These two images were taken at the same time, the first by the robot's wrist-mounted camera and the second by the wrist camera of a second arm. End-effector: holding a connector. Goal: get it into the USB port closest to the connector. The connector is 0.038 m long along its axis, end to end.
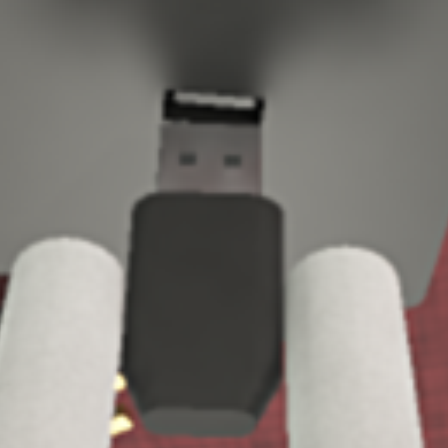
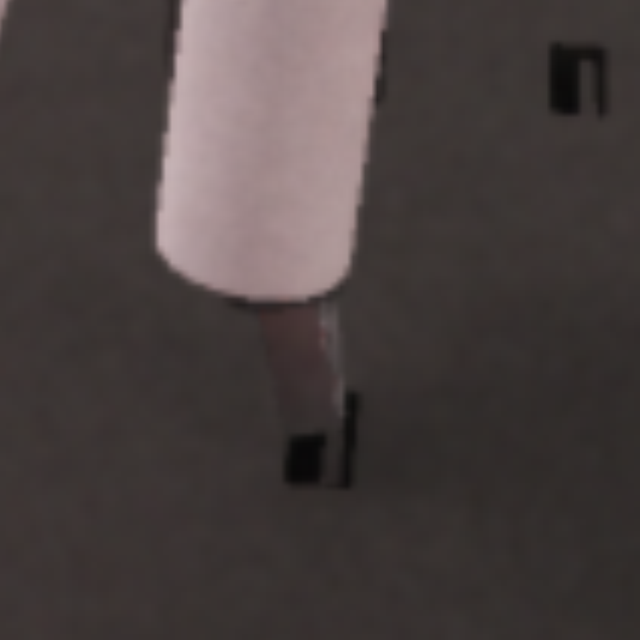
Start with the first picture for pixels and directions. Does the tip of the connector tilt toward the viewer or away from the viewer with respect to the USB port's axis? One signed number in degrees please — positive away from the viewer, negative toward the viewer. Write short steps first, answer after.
If it were straight, the connector would be seen about 39° from end-on
It's seen about 51° from end-on
Its rear end leans 51 - 39 = 12° away from the viewer, so its tip points toward the viewer
Answer: -12
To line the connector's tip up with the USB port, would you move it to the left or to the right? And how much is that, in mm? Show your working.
Tip at (211, 134), USB port at (213, 109)
Gap along the axis ≈ 4.0 mm
Pushed straight in, it lands at (211, 113)
Its miss has a component of 1.1 px to the left
Scale that way ≈ 8.16 px/mm
Offset = 1.1 / 8.16 = 0.1 mm
Answer: right, 0.1 mm
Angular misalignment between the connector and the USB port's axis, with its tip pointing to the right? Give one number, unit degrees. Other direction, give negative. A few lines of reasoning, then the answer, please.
Tip at (211, 134)
30 mm back along its center line: (202, 353)
If it were straight, that would be at (204, 320)
The difference has a component of 1.1 px to the left
At about 9.62 px/mm, that's 1.1 / 9.62 = 0.1 mm
Its rear end leans asin(0.1 / 30) = 0° that way
Answer: 0
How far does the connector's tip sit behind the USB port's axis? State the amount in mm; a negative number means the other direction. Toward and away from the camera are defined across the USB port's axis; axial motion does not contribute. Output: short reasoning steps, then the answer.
The first picture: tip at (211, 134), USB port at (213, 109)
The second picture: tip at (313, 388), USB port at (321, 436)
Let g be the gap along the axis, d the offset away from the first picture's camera, and s the offset to the right in the first picture
s ≈ -0.1 mm
In the first picture it looks 3.0 mm out along the axis: 0.62 g + 0.78 d = 3.0
In the second picture it looks 3.4 mm out along the axis: 0.82 g - 0.02 d - 0.57 s = 3.4
Solving: g = 4.1 mm, d = 0.6 mm
Answer: 0.6
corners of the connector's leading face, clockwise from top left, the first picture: (161, 121), (262, 124), (260, 148), (161, 144)
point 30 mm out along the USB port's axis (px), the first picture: (207, 287)
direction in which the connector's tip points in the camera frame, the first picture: [0.05, -0.74, 0.67]
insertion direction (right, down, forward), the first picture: [0.05, -0.59, 0.80]
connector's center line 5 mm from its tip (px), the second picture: (301, 330)
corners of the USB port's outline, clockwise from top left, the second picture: (293, 385), (359, 391), (351, 490), (282, 483)
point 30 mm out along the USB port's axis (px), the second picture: (329, 79)
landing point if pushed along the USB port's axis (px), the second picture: (312, 435)
